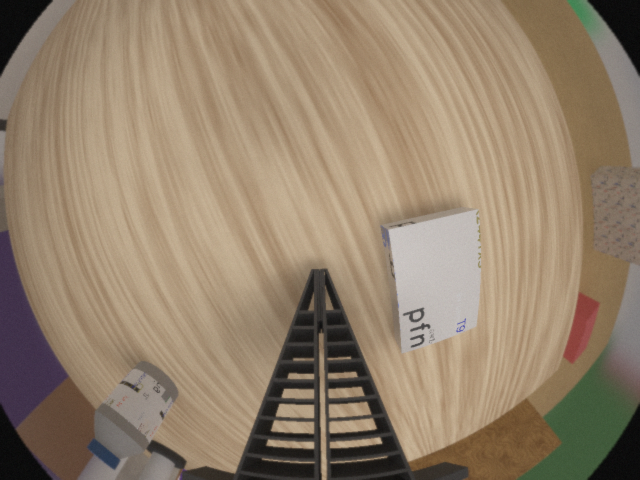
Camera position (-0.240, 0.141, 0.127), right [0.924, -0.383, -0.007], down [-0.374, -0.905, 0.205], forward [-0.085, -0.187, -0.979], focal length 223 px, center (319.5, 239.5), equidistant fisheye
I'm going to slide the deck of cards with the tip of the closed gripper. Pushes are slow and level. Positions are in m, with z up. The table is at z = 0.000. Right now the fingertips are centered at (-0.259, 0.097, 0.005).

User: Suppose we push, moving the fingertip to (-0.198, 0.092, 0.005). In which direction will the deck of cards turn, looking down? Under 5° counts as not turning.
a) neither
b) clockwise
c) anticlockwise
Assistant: b

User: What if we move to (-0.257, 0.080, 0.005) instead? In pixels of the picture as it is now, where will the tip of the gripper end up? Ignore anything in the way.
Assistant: (333, 299)
